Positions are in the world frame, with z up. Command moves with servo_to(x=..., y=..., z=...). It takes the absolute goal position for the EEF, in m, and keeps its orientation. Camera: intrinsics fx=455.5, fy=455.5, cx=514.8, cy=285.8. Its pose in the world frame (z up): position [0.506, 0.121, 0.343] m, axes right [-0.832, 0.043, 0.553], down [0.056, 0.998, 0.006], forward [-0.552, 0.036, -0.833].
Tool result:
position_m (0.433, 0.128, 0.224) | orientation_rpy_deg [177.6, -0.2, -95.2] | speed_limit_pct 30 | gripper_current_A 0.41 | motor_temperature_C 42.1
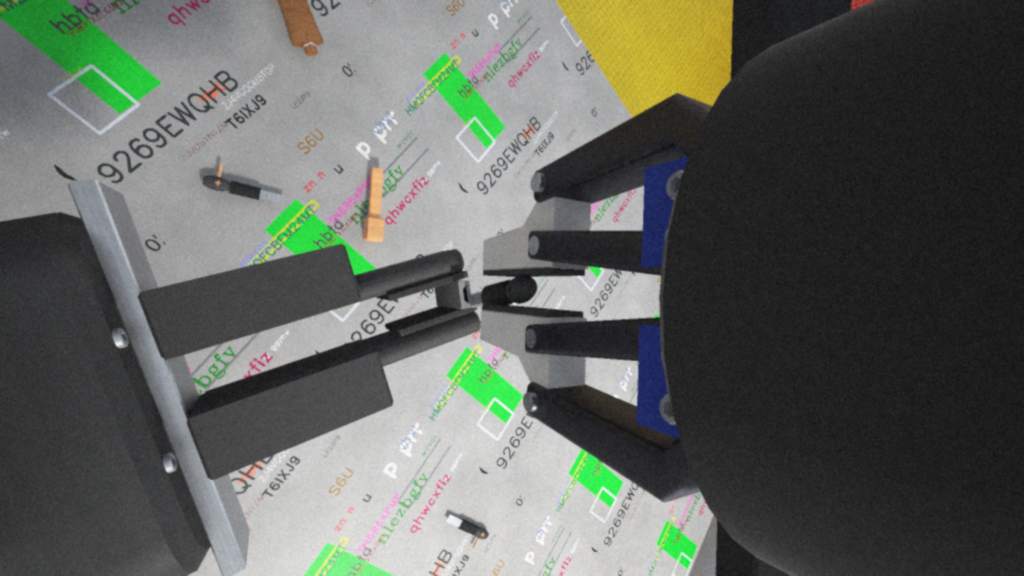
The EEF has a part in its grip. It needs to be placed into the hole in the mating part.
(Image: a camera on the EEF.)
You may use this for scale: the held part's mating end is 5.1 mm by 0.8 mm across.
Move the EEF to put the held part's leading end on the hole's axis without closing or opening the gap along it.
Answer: servo_to(x=0.435, y=0.126, z=0.224)

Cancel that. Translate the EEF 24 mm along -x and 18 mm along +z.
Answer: servo_to(x=0.409, y=0.128, z=0.242)
